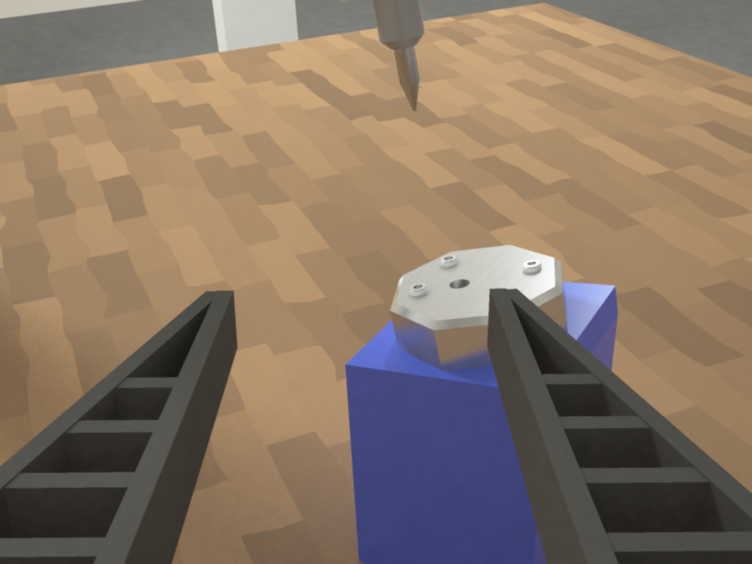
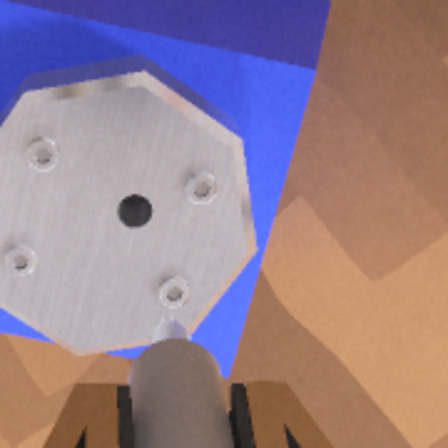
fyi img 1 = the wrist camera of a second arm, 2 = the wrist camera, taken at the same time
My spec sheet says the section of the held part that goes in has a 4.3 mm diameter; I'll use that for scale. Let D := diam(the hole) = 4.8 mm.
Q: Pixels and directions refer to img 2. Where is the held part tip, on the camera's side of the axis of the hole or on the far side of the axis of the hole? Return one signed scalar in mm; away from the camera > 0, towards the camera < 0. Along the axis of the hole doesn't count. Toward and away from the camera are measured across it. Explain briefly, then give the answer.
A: Img 2: leading end at (167, 316), hole at (135, 211)
Img 1: leading end at (414, 110), hole at (459, 283)
Let g be the gap along the axis, d the offset away from img 2's camera, and s the offset to the right in img 2
s ≈ 2.7 mm
In img 2 it looks 11.8 mm out along the axis: 0.32 g + 0.95 d - 0.02 s = 11.8
In img 1 it looks 37.6 mm out along the axis: 0.9 g + 0.42 d + 0.09 s = 37.6
Solving: g = 42.3 mm, d = -1.8 mm
So: -1.8
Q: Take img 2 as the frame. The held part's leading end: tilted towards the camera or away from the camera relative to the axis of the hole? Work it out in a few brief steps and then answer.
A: Leading end at (167, 316)
20 mm back along its center line: (177, 401)
If it were straight, that would be at (177, 394)
The difference has a component of 7.4 px away from the camera
At about 9.16 px/mm, that's 7.4 / 9.16 = 0.8 mm
Its tail end leans asin(0.8 / 20) = 2° that way, so its leading end points towards the camera
So: Towards
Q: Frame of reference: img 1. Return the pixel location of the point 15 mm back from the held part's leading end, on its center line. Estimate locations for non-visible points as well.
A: (402, 39)
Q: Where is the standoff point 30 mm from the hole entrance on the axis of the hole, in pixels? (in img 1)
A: (437, 160)
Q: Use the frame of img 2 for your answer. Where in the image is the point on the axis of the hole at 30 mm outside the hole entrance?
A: (141, 292)
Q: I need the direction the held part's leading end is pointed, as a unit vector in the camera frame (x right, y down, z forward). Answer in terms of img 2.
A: [-0.01, -0.46, 0.89]
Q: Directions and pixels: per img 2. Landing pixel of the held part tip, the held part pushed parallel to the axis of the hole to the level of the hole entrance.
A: (153, 198)
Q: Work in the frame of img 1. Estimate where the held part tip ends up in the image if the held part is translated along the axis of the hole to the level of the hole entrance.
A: (447, 287)
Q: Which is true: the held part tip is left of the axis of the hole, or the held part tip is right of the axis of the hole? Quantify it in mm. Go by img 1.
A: Left, 3.0 mm
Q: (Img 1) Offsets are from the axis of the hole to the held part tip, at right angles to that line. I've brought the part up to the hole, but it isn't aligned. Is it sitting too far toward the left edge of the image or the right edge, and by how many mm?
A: The left edge, 3.0 mm
